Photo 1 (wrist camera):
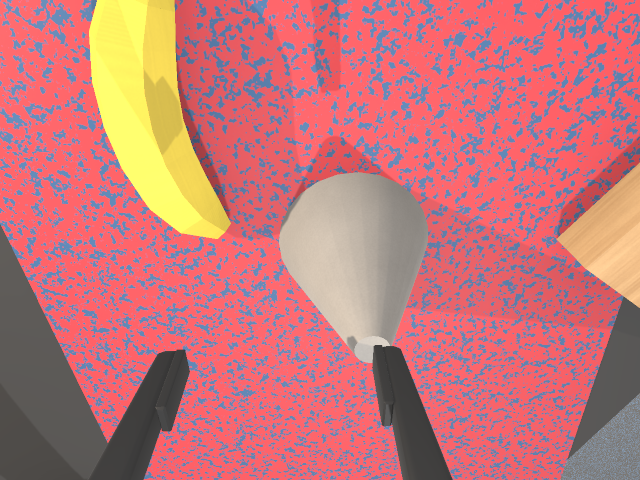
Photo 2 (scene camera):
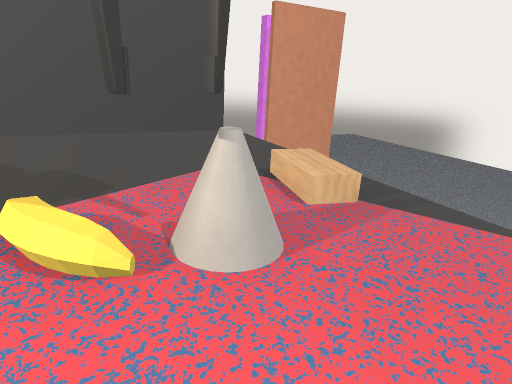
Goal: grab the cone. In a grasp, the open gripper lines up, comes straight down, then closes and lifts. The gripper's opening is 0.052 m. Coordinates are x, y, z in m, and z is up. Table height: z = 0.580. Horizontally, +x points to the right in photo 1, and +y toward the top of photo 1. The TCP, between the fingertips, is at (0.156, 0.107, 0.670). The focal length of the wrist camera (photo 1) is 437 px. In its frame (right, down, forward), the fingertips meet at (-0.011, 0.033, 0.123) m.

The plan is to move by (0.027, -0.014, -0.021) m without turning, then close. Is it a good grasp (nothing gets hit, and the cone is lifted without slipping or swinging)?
Yes
